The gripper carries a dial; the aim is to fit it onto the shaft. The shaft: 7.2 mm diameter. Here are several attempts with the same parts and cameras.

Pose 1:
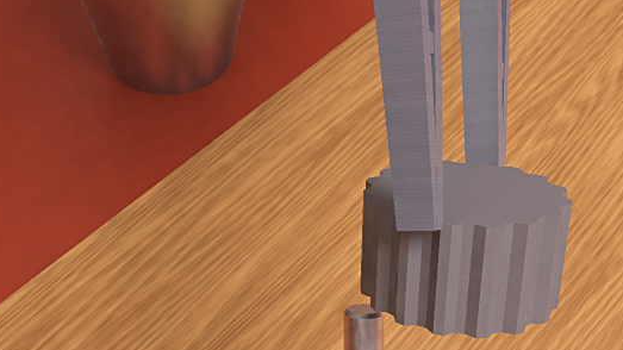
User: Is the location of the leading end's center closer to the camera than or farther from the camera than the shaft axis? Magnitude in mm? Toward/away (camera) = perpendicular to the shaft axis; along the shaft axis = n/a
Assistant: closer, 2.7 mm
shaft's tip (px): [363, 308]
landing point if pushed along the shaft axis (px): [455, 316]
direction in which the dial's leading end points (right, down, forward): [0.02, 0.93, 0.37]

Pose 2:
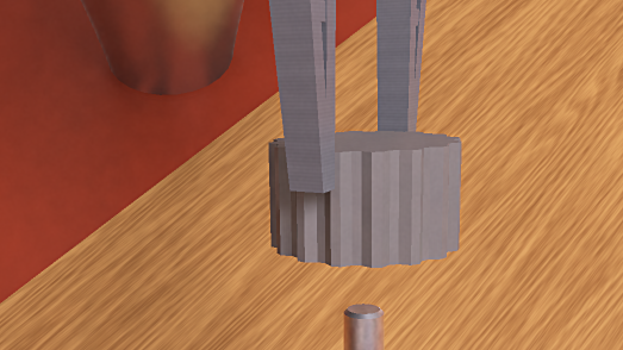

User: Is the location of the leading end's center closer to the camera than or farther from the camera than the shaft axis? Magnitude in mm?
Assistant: 0.0 mm
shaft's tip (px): [363, 308]
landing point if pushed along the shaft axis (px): [363, 308]
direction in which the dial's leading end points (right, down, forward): [0.03, 0.98, 0.21]

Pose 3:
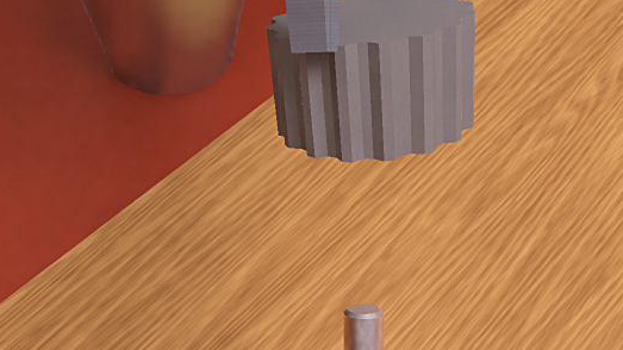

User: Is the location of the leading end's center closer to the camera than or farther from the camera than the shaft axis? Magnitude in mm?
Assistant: closer, 0.8 mm
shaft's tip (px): [363, 308]
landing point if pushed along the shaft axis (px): [373, 310]
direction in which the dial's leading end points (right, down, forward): [0.12, 0.88, 0.47]

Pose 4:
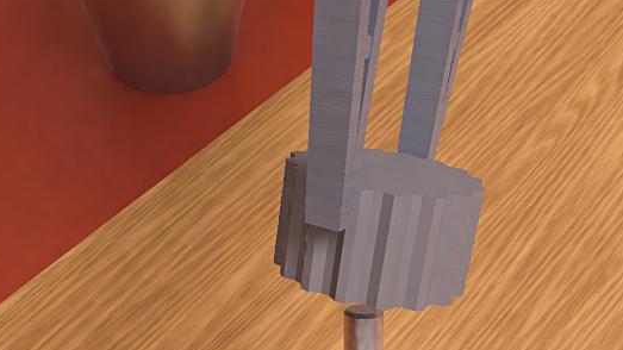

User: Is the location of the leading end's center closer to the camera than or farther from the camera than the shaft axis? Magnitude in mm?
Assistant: closer, 3.9 mm
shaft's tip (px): [363, 308]
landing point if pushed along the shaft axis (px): [367, 315]
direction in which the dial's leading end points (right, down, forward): [-0.10, 0.95, 0.31]

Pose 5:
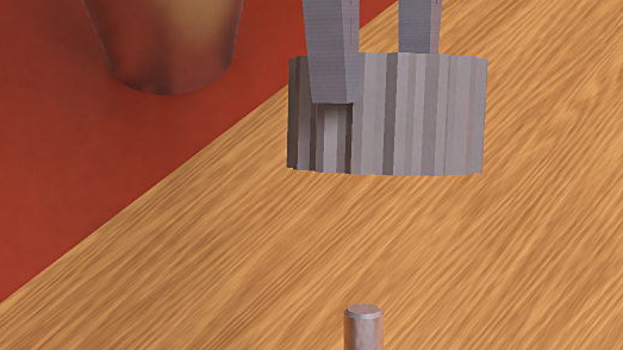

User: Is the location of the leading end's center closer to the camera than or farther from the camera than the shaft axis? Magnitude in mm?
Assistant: closer, 1.4 mm
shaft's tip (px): [363, 308]
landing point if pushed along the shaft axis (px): [381, 311]
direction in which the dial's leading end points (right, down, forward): [-0.02, 0.99, 0.13]

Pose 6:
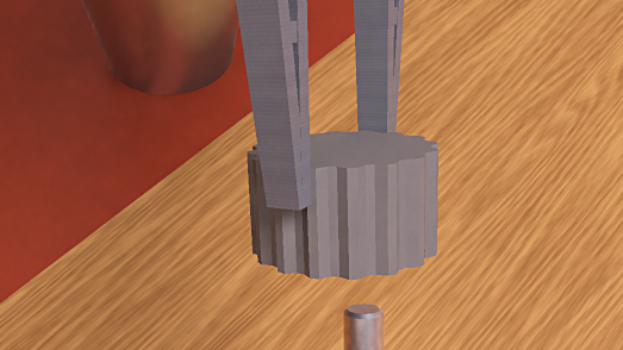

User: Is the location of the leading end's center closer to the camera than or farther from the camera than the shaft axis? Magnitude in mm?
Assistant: farther, 1.3 mm
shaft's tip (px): [363, 308]
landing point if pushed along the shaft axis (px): [344, 306]
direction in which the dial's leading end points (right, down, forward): [0.06, 0.96, 0.28]

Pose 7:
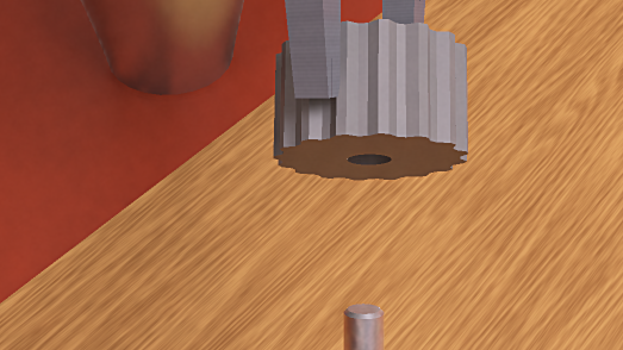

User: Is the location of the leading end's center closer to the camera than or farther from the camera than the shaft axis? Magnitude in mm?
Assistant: closer, 1.4 mm
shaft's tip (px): [363, 308]
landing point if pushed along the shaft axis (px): [369, 311]
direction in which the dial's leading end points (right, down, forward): [-0.03, 0.99, -0.16]

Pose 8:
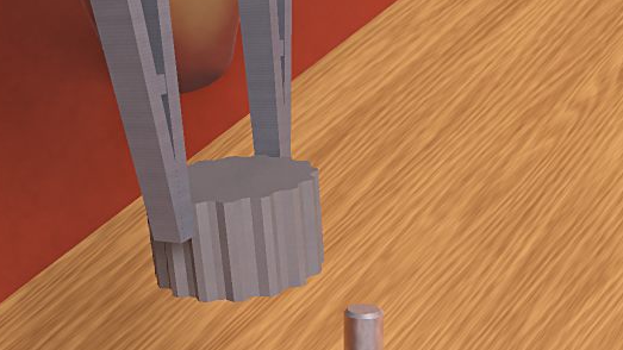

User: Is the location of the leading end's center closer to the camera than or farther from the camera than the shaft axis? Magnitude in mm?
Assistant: farther, 11.0 mm
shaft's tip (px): [363, 308]
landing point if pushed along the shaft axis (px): [240, 292]
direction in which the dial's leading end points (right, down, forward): [0.09, 0.94, 0.32]
